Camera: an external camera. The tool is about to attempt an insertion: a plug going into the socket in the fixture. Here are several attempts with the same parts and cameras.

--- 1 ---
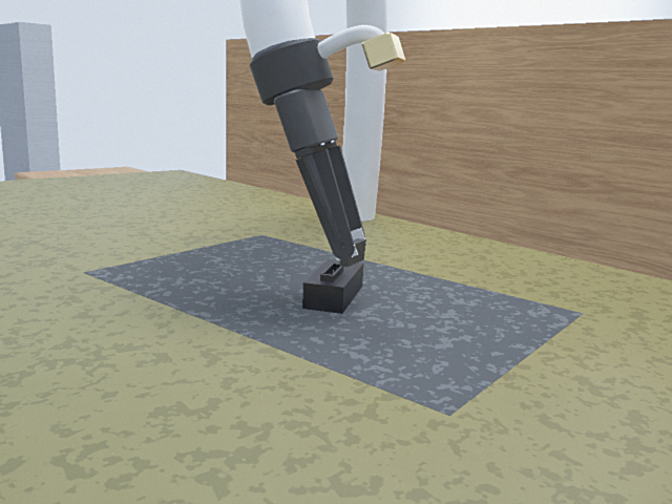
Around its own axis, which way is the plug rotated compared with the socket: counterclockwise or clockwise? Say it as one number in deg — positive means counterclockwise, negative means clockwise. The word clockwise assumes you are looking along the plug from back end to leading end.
-11

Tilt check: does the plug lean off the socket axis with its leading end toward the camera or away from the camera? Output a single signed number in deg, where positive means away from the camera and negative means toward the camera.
-2

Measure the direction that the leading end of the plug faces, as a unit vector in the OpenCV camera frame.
[-0.09, 0.97, 0.21]

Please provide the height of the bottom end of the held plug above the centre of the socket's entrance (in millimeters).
10.6 mm

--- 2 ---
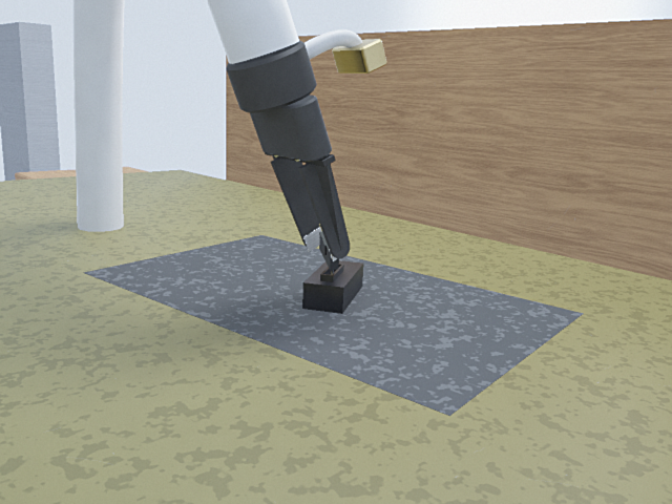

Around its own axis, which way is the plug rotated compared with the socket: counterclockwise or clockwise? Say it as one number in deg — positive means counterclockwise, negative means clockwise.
32

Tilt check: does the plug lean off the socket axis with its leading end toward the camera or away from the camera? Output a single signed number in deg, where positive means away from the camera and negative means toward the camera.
18

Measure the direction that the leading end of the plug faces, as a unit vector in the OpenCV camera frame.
[-0.02, 0.85, 0.52]

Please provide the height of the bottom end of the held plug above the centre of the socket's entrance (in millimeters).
8.2 mm

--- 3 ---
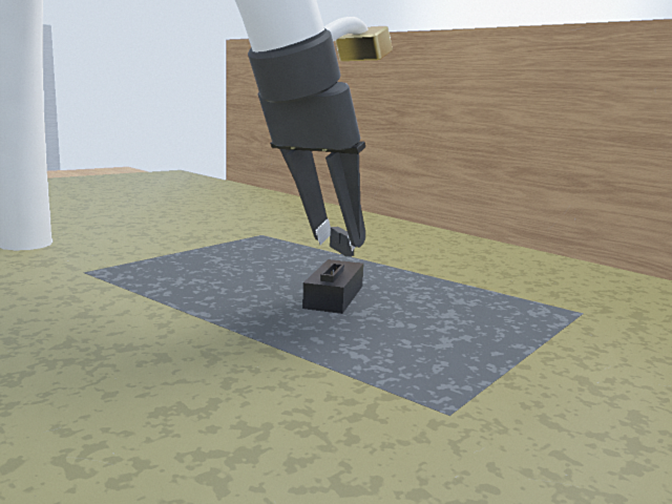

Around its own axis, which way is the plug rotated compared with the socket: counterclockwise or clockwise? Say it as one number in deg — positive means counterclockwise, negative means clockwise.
38

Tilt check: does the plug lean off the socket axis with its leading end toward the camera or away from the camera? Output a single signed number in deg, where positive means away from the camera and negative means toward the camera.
0

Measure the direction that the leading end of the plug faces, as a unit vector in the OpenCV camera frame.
[-0.04, 0.97, 0.24]

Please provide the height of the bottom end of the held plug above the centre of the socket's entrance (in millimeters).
18.4 mm

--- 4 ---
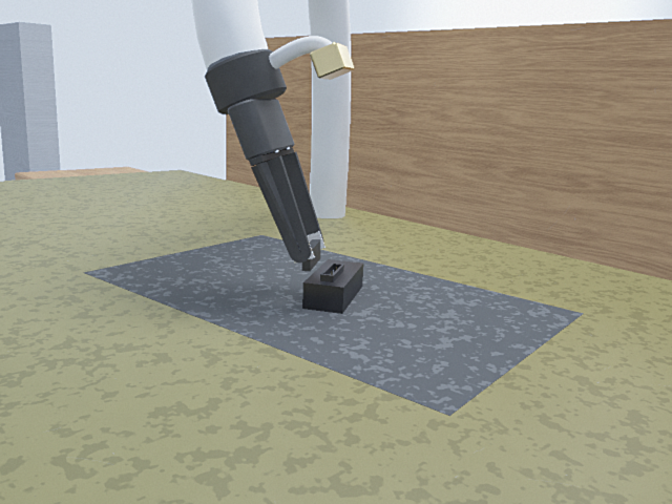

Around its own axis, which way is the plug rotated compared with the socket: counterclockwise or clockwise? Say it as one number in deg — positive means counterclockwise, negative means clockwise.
1

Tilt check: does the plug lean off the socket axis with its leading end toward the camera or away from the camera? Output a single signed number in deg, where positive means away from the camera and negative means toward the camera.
3

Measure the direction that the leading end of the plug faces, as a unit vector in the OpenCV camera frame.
[0.01, 0.96, 0.29]

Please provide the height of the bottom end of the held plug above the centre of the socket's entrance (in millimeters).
1.6 mm

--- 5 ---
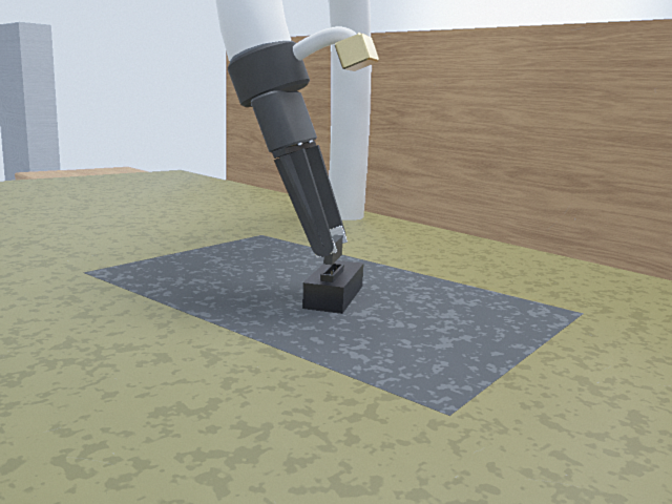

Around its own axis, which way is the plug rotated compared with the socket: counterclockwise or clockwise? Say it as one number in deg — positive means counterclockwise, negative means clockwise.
0

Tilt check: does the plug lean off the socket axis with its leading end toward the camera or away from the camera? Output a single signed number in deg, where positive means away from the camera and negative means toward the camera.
0

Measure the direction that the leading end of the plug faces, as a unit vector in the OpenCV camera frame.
[-0.04, 0.97, 0.24]

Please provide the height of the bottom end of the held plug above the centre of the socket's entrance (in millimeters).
9.6 mm

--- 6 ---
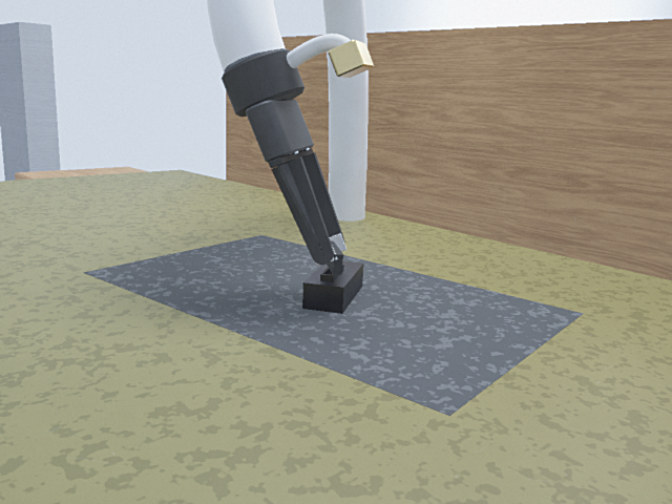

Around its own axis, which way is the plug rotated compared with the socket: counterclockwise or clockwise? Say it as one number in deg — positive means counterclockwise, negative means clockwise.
29

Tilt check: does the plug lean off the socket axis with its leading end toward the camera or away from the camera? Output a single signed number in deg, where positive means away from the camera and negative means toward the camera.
4

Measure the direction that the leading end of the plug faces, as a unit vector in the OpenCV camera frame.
[-0.06, 0.95, 0.31]

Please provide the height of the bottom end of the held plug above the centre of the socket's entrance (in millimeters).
3.2 mm

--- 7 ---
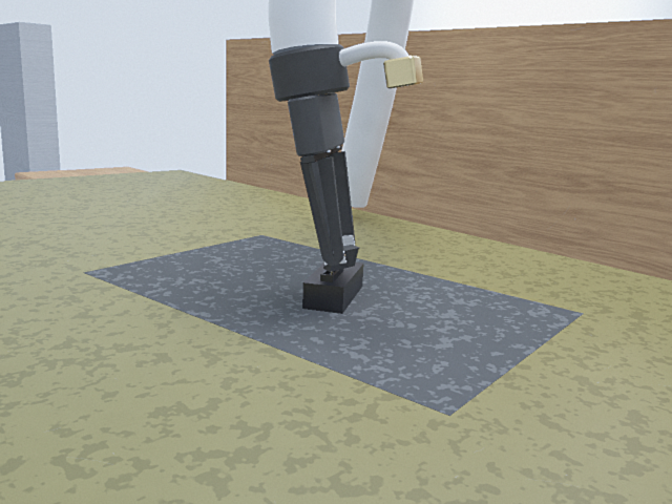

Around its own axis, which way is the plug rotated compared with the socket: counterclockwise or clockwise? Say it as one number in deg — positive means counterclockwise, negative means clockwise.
-25

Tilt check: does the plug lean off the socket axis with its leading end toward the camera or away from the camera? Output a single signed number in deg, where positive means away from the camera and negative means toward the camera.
5

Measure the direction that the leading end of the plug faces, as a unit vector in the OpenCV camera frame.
[-0.22, 0.92, 0.32]

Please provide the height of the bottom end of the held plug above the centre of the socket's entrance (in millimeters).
1.8 mm

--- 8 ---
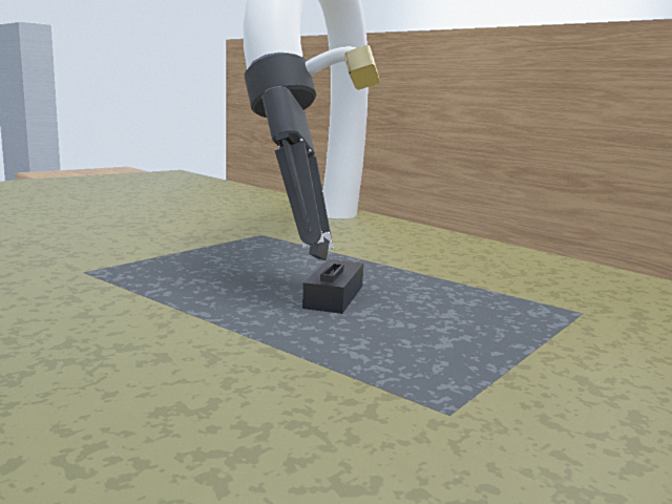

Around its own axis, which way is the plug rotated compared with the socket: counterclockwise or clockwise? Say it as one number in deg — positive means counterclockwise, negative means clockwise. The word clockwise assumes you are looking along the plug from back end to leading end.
0

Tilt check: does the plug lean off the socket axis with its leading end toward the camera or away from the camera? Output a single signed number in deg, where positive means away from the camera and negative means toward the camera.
-21

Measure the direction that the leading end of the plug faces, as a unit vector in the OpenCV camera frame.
[-0.16, 0.98, -0.12]

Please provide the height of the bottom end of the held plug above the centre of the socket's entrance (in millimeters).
9.9 mm
